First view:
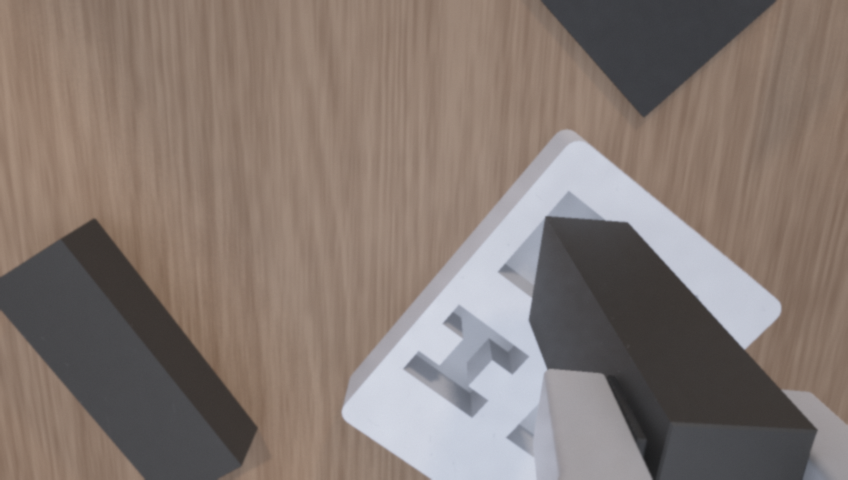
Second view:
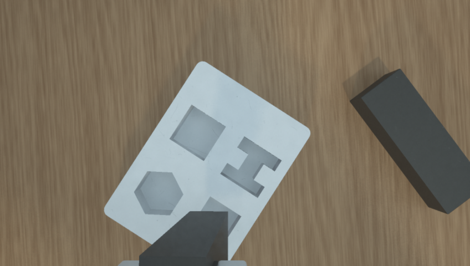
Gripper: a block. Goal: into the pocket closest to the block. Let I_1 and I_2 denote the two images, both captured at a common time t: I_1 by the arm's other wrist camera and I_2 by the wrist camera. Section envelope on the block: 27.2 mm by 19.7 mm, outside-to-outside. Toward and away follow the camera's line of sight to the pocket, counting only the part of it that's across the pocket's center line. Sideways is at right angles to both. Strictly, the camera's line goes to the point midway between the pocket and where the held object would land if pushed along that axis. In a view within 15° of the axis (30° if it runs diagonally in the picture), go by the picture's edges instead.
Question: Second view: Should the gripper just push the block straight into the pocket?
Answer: Not yet. Swing the block's tail end 4 deg right and 3 deg down in the image, pivoting on its tip. Twist it 33 deg clockwise, as seen from its tail end. Move the block 0.7 mm right and 1.3 mm up in the image. Then guide it straight in.
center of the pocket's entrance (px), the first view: (562, 255)
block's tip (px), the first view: (576, 271)
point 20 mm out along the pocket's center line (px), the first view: (576, 283)
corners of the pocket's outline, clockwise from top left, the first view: (568, 190), (628, 238), (556, 316), (497, 272)
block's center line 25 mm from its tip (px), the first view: (605, 320)
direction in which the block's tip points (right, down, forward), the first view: [-0.04, -0.36, 0.93]
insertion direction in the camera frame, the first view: [0.02, -0.31, 0.95]
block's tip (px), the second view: (208, 237)
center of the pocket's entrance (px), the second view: (212, 227)
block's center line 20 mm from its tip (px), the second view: (203, 248)
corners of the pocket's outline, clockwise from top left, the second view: (210, 196), (241, 216), (213, 259), (182, 239)
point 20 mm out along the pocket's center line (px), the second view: (209, 237)
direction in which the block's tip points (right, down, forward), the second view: [0.06, 0.05, 1.00]
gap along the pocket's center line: 15.3 mm
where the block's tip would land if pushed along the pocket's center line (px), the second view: (210, 230)
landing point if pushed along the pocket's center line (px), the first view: (565, 250)
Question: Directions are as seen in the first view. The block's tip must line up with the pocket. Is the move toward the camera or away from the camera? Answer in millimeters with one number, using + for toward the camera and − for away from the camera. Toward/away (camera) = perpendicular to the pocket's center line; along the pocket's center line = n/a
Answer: -0.7
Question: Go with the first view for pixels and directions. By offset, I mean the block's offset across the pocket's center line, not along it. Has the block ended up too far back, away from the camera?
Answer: No
